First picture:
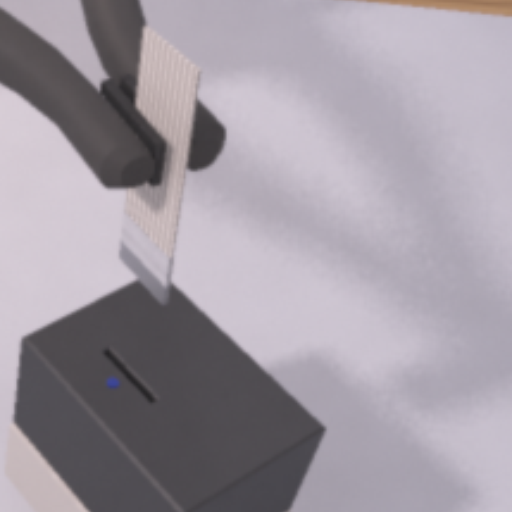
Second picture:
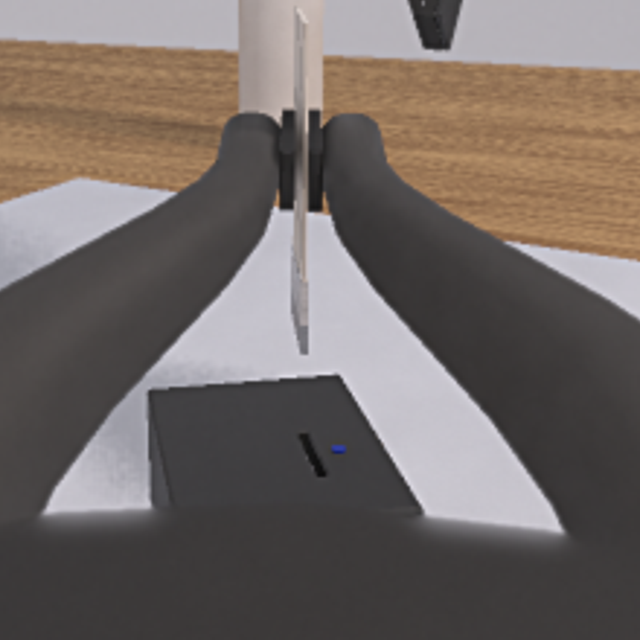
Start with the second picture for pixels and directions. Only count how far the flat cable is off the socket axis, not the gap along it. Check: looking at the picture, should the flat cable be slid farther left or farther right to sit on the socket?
Farther right
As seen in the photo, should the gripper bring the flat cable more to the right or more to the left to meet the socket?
It should bring it more to the right.
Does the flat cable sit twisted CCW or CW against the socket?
It sits twisted 6° CW.
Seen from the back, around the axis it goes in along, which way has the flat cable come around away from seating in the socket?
Clockwise
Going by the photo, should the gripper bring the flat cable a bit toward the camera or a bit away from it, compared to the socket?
A bit away from the camera, 4.1 mm.
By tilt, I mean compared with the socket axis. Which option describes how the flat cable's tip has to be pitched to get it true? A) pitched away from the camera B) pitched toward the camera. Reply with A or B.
B
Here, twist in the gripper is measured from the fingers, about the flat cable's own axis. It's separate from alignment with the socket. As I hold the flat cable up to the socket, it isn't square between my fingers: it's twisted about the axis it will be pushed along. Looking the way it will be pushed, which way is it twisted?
Counterclockwise
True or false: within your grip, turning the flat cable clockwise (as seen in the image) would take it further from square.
False
